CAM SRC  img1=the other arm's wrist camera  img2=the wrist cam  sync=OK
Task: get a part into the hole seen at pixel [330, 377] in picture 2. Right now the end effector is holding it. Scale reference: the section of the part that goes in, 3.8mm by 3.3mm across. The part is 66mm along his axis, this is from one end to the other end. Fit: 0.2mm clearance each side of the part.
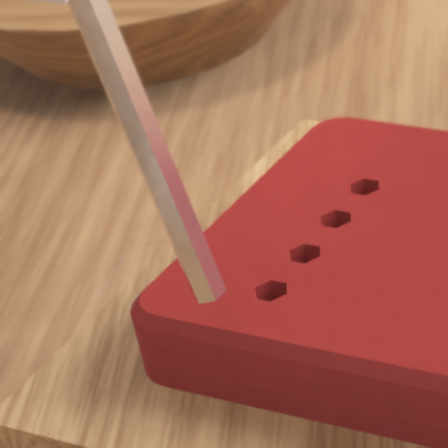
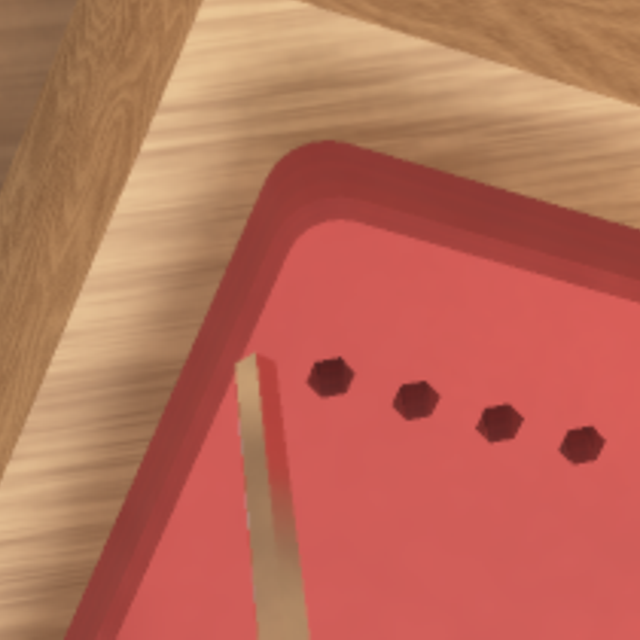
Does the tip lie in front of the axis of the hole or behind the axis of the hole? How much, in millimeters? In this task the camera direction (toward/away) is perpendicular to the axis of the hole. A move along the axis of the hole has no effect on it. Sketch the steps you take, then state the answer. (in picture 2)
Picture 2: tip at [255, 372], hole at [330, 377]
Picture 1: tip at [210, 294], hole at [270, 290]
Let g be the gap along the axis, d the offset away from picture 2's camera, and s the offset to the right in picture 2
s ≈ -6.0 mm
In picture 2 it looks -1.4 mm out along the axis: 0.64 g + 0.77 d + 0.02 s = -1.4
In picture 1 it looks 0.9 mm out along the axis: 0.82 g - 0.08 d + 0.56 s = 0.9
Solving: g = 4.7 mm, d = -5.5 mm
Answer: in front, 5.5 mm

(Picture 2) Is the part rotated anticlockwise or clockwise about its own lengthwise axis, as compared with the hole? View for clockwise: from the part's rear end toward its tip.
anticlockwise

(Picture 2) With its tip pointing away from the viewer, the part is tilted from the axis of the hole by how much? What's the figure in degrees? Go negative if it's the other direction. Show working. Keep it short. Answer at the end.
If it were straight, the part would be seen about 39° from end-on
It's seen about 31° from end-on
Its rear end leans 39 - 31 = 8° toward the viewer, so its tip points away from the viewer
Answer: 8
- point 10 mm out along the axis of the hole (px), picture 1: [256, 217]
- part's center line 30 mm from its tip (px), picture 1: [110, 56]
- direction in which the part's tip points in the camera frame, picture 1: [0.21, 0.84, 0.50]
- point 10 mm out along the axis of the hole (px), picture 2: [345, 465]
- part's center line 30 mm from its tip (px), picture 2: [281, 629]
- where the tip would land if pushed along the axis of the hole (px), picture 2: [251, 334]
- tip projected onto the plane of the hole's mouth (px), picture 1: [218, 328]
